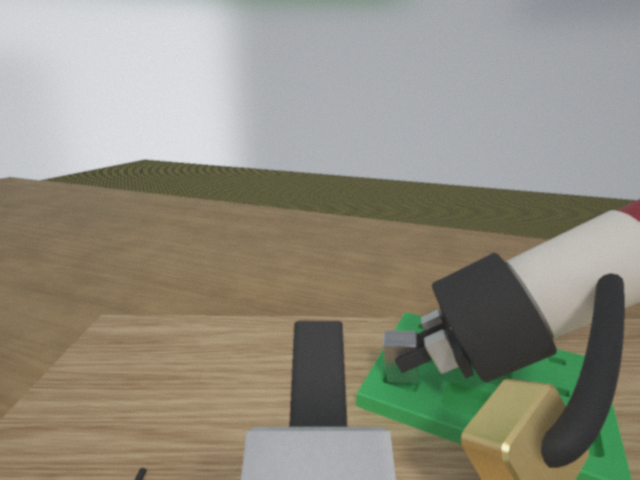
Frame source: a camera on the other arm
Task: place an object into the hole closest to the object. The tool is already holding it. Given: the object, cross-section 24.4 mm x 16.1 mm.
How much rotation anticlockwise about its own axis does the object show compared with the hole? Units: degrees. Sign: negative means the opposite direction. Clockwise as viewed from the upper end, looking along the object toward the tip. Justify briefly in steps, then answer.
Across its tip, its midline runs from (388, 374) to (417, 375)
Matched to the hole, that would run from (389, 371) to (417, 378)
So it's rolled about 15° anticlockwise
Answer: 15

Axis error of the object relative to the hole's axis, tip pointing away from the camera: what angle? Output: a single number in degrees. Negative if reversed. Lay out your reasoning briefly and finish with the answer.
Tip at (402, 374)
30 mm back along its center line: (400, 347)
If it were straight, that would be at (406, 342)
The difference has a component of 4.8 px nearer to the camera
At about 0.76 px/mm, that's 4.8 / 0.76 = 6.3 mm
Its upper end leans asin(6.3 / 30) = 12° that way, so its tip points further from the camera
Answer: 12

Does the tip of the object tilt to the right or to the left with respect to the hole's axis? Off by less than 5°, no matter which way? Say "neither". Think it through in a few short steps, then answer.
Tip at (402, 374)
30 mm back along its center line: (400, 347)
If it were straight, that would be at (406, 342)
The difference has a component of 4.9 px to the left
At about 1.36 px/mm, that's 4.9 / 1.36 = 3.6 mm
Its upper end leans asin(3.6 / 30) = 7° that way, so its tip points to the right
Answer: right

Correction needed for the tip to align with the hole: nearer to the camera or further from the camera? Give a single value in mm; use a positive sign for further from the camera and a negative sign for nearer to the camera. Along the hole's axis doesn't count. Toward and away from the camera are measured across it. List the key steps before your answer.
Tip at (402, 374), hole at (401, 378)
Gap along the axis ≈ 6.5 mm
Pushed straight in, it lands at (402, 381)
Its miss has a component of 2.7 px nearer to the camera
Scale that way ≈ 0.82 px/mm
Offset = 2.7 / 0.82 = 3.3 mm
Answer: 3.3

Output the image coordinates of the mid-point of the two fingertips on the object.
(398, 358)

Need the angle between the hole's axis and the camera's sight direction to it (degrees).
52

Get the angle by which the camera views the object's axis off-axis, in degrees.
40

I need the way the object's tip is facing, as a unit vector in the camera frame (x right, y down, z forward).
[0.16, 0.85, 0.50]

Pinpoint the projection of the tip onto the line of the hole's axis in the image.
(402, 371)
